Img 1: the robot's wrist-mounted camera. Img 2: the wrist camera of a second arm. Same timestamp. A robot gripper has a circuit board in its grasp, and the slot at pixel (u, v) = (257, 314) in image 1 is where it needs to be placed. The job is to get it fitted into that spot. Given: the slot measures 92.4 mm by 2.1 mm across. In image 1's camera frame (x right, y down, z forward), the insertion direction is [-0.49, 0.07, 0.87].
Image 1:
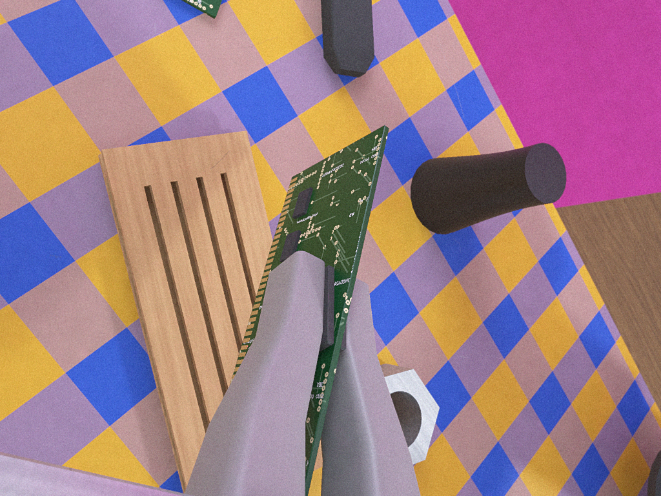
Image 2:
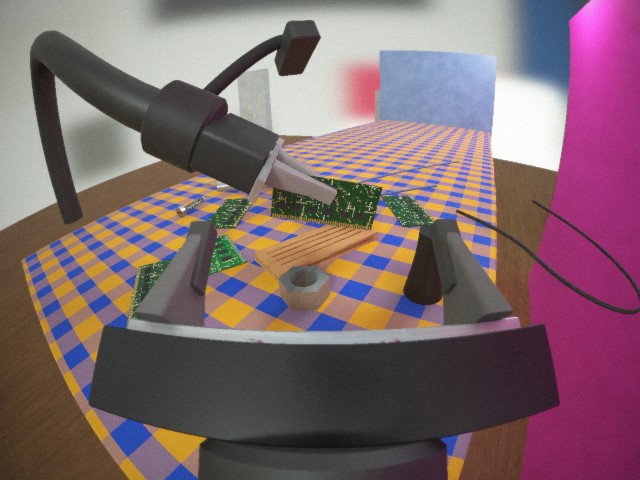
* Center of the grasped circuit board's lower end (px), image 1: [252, 314]
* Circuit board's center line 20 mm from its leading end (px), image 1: [292, 305]
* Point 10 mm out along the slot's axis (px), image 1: [270, 316]
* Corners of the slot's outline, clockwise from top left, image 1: [221, 179], [227, 178], [292, 446], [286, 449]
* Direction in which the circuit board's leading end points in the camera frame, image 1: [-0.60, 0.21, 0.77]
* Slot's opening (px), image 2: [324, 246]
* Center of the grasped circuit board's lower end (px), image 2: [321, 223]
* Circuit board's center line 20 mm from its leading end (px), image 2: [324, 203]
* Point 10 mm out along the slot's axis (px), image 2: [324, 237]
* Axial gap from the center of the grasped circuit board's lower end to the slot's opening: 19.1 mm
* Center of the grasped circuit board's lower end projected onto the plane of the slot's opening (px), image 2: [322, 242]
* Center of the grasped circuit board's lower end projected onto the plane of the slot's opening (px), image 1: [230, 312]
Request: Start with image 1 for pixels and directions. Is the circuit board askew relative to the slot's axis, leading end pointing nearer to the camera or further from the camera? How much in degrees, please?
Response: 7 degrees nearer
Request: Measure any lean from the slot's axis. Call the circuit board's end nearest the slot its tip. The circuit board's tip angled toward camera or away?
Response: toward
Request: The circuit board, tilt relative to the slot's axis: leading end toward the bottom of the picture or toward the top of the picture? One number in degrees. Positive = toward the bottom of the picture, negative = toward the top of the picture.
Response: 10
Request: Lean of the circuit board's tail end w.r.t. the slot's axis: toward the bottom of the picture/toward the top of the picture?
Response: Up
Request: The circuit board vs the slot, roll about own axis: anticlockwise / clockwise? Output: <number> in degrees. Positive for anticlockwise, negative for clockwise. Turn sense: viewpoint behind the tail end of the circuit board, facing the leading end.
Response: -37
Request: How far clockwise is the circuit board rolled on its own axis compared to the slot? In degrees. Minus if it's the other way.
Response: 37
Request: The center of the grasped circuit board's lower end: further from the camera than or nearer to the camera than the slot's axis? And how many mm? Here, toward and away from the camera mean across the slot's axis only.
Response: 9.2 mm nearer
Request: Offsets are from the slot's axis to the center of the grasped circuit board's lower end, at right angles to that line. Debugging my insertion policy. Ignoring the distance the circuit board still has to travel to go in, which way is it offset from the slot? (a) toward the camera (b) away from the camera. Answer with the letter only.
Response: a
